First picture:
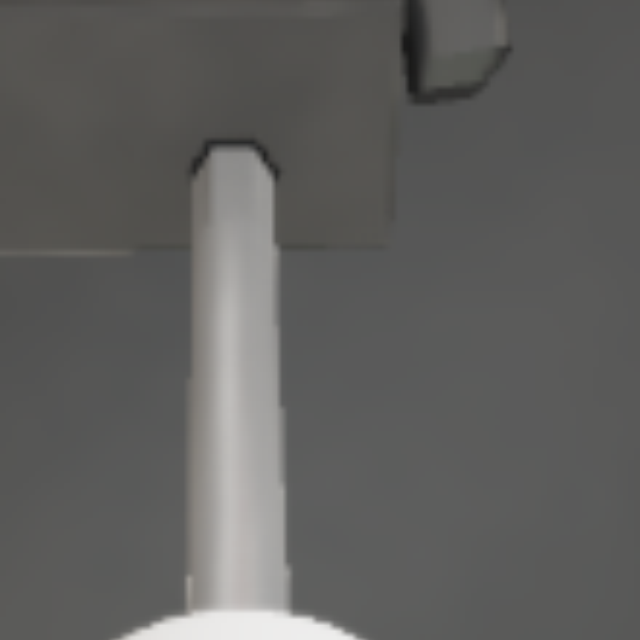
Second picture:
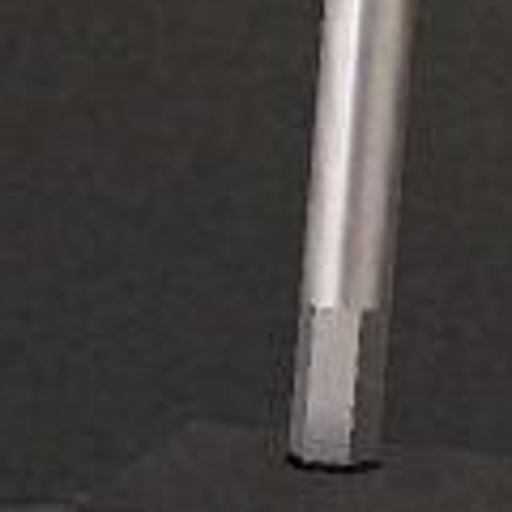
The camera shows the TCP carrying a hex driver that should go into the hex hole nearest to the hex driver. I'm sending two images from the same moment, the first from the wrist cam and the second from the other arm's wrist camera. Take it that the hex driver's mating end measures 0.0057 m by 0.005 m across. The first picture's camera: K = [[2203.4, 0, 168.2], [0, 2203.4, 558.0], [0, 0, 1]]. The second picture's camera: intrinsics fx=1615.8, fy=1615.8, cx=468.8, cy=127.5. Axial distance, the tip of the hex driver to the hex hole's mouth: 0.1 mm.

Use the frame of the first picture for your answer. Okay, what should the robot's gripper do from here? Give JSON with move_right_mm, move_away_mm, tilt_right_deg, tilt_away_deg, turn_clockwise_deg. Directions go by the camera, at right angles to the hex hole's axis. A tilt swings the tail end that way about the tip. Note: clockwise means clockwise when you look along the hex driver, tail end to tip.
{"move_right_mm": 0.0, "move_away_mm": 0.0, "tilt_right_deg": 0, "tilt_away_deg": 0, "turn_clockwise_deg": 0}
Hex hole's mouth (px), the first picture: (232, 174)
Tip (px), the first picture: (232, 175)
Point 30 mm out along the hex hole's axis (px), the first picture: (235, 429)
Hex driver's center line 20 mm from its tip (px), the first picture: (234, 336)
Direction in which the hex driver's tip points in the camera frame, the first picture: [0.02, -0.66, 0.75]
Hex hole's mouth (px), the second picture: (332, 460)
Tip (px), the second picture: (332, 458)
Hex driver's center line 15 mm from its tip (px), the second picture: (352, 224)
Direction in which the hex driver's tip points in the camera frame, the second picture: [-0.08, 1.00, 0.04]
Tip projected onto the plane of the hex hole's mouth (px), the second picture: (332, 460)
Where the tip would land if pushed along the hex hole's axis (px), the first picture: (232, 174)
